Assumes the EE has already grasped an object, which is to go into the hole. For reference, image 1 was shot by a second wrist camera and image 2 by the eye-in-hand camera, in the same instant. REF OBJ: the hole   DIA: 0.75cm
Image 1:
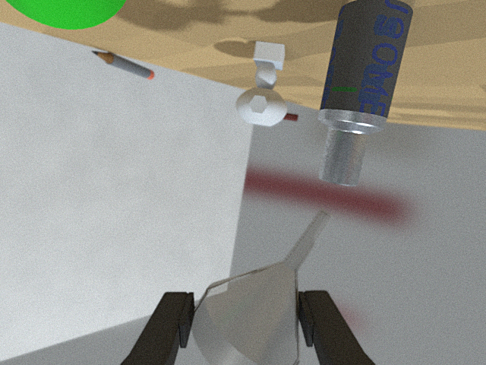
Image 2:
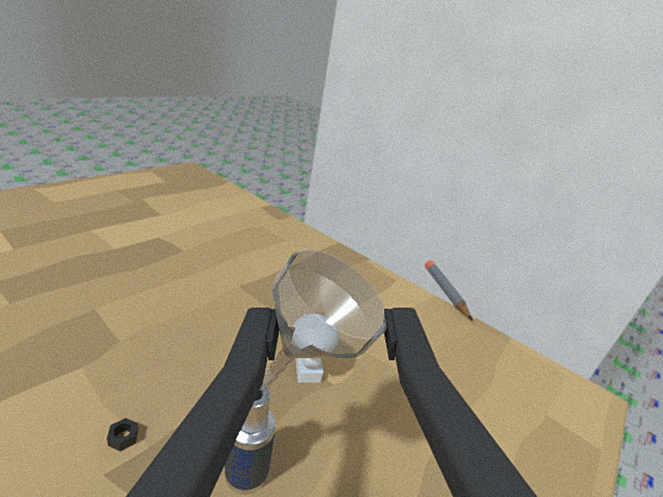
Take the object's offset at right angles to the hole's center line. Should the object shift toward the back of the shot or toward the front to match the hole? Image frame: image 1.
Toward the back
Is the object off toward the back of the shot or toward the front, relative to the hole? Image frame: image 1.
Toward the front
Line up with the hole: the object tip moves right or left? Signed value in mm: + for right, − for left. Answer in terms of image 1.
+1.1
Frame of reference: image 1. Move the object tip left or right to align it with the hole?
right
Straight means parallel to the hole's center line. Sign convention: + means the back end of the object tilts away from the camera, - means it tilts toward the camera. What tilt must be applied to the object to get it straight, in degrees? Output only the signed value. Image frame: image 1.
+9
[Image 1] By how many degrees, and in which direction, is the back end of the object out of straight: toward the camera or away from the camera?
9°, toward the camera
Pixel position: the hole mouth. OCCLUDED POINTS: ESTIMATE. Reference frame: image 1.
[337, 181]
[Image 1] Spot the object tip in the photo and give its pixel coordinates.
[327, 212]
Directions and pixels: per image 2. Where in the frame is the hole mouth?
[255, 393]
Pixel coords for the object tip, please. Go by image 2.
[261, 385]
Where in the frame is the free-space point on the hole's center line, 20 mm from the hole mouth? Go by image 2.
[258, 360]
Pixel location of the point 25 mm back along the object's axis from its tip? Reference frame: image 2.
[291, 349]
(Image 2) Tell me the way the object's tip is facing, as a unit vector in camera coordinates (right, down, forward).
[-0.54, 0.72, 0.44]
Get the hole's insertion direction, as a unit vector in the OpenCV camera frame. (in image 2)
[-0.17, 0.85, 0.49]
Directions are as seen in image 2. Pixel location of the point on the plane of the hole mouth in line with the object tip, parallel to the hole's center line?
[259, 402]
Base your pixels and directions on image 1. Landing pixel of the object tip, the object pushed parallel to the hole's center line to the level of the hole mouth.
[333, 182]
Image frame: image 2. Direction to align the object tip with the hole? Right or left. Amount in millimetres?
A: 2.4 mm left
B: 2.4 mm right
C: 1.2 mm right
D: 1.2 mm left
A
